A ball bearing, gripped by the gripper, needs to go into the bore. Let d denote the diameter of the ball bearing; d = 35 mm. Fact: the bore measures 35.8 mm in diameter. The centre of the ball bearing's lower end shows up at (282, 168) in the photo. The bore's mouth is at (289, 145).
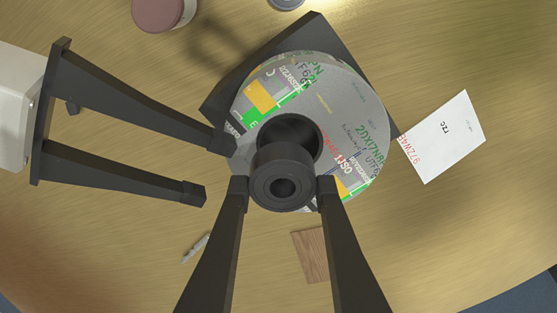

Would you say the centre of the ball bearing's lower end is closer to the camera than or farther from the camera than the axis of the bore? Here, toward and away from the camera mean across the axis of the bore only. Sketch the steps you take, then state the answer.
Leading end at (282, 168), bore at (289, 145)
Gap along the axis ≈ 22.0 mm
Pushed straight in, it lands at (282, 149)
Its miss has a component of 4.1 px farther from the camera
Scale that way ≈ 1.46 px/mm
Offset = 4.1 / 1.46 = 2.8 mm
Answer: Farther

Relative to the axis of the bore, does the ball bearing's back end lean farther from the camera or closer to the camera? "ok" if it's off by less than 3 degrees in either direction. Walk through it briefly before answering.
Leading end at (282, 168)
10 mm back along its center line: (282, 180)
If it were straight, that would be at (282, 178)
The difference has a component of 1.3 px farther from the camera
At about 1.6 px/mm, that's 1.3 / 1.6 = 0.8 mm
Its back end leans asin(0.8 / 10) = 5° that way, so its leading end points closer to the camera
Answer: Farther

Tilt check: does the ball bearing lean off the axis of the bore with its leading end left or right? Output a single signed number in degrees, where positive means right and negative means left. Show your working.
Leading end at (282, 168)
10 mm back along its center line: (282, 180)
If it were straight, that would be at (282, 178)
The difference has a component of 0.2 px right
At about 1.93 px/mm, that's 0.2 / 1.93 = 0.1 mm
Its back end leans asin(0.1 / 10) = 1° that way, so its leading end points left
Answer: -1

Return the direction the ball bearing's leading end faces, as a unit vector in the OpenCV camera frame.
[-0.01, -0.56, 0.83]
